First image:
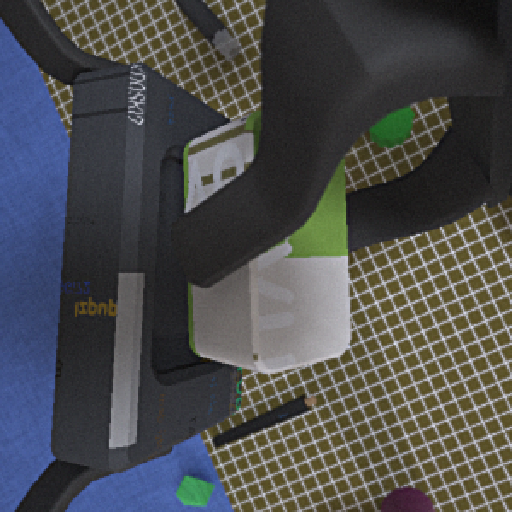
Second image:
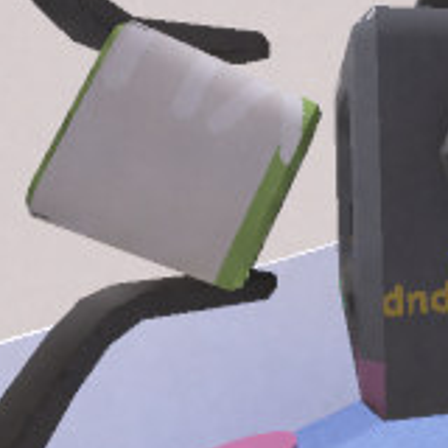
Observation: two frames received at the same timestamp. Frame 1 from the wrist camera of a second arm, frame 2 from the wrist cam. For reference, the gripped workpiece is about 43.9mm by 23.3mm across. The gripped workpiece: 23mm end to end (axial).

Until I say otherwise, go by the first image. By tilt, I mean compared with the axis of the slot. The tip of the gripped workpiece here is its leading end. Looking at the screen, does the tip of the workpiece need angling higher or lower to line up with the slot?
Higher

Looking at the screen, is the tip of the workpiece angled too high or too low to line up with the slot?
Too low

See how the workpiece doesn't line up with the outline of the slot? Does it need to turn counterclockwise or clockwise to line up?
clockwise

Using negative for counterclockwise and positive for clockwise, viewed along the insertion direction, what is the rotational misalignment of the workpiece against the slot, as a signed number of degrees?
-4.5°

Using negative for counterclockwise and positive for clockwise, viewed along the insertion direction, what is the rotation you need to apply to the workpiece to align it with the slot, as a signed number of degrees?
+4.5°

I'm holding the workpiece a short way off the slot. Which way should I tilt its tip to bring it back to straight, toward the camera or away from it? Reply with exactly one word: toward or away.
toward

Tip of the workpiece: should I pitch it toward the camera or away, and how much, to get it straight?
Toward, 25.4°

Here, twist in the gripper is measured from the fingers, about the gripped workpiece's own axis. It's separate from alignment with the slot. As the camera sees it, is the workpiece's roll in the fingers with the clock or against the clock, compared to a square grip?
against the clock

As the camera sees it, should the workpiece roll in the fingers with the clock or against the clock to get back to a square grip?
with the clock

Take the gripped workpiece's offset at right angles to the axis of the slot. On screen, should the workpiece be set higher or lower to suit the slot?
lower

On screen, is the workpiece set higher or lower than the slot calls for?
higher
